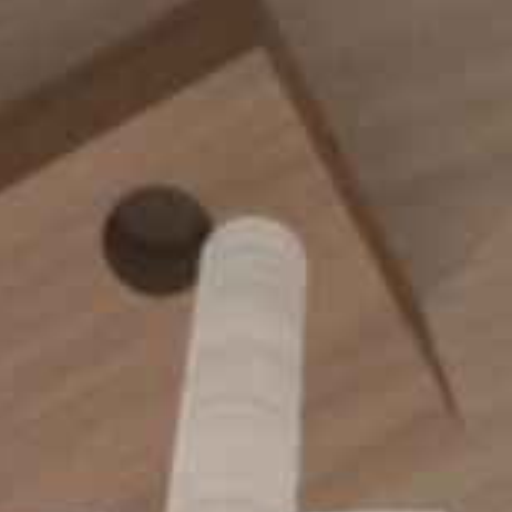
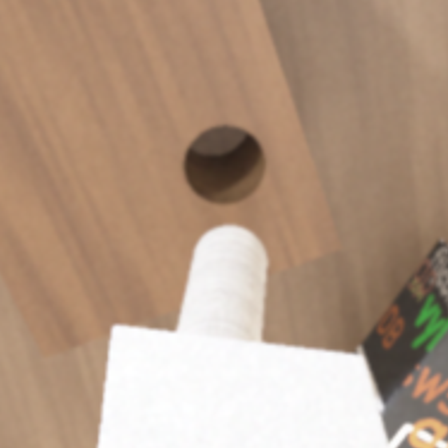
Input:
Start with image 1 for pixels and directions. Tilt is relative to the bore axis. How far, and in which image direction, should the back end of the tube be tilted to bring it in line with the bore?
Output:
4° to the right
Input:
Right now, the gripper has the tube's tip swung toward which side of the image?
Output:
Right
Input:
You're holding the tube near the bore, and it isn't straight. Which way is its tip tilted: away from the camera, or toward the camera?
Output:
toward
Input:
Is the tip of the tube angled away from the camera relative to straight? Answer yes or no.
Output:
no
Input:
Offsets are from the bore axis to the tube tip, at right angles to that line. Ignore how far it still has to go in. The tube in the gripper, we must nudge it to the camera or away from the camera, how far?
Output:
Away from the camera, 1.0 mm.
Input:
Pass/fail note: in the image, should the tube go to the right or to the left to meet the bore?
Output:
To the left
